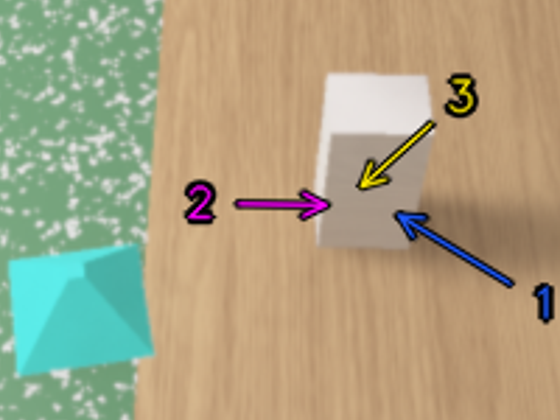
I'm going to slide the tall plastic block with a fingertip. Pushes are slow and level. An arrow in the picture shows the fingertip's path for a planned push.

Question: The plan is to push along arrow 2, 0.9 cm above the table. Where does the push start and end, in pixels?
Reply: From [238, 203] to [325, 205]

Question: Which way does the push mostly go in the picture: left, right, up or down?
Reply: right

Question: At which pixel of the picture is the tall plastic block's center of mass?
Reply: [369, 164]

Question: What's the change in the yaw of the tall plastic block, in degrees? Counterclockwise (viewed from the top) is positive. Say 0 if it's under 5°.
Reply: 0
